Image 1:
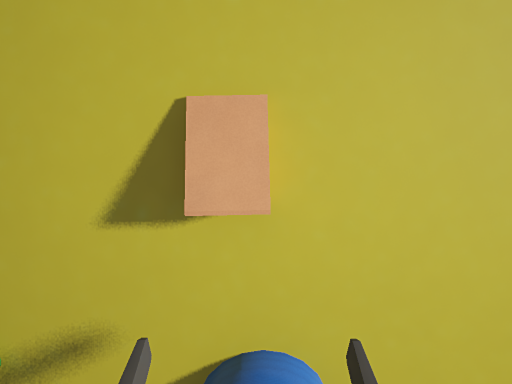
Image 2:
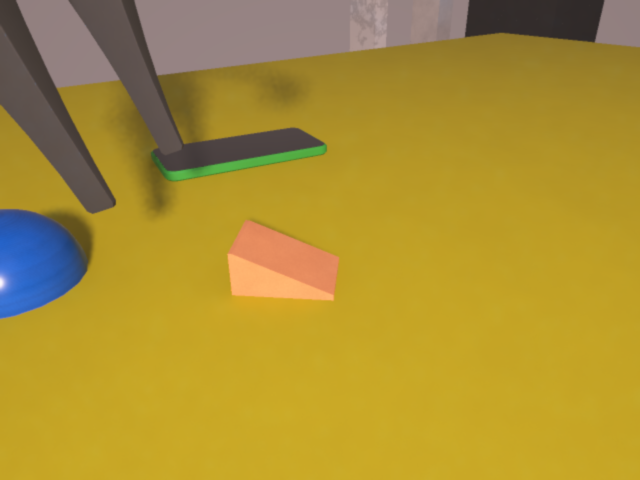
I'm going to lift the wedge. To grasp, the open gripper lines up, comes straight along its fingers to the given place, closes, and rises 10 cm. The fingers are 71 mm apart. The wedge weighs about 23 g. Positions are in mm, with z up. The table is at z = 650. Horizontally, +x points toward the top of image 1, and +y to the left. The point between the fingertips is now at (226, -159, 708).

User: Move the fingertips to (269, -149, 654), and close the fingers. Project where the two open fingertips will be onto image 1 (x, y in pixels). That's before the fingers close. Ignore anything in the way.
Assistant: (156, 196) and (303, 197)

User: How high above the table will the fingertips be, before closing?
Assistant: 4 mm

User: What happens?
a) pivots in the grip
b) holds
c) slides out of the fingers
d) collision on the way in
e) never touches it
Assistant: b
